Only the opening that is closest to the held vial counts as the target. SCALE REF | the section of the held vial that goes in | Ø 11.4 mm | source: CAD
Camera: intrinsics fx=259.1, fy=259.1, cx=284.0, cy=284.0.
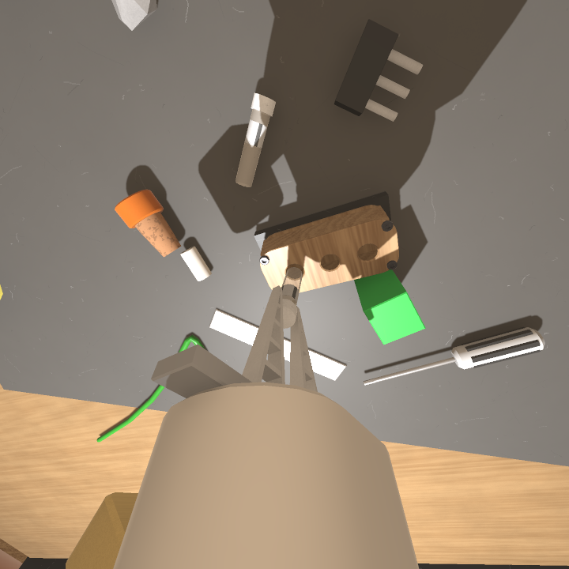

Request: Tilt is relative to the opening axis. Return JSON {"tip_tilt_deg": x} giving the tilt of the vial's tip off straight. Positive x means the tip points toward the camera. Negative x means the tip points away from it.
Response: {"tip_tilt_deg": -9.2}
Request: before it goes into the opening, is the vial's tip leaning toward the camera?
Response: no
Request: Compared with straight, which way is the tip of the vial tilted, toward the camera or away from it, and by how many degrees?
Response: Away from the camera, 9.2°
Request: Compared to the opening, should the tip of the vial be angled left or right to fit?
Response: Left.
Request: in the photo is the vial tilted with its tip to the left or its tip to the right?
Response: right
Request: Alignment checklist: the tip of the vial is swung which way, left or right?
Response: right
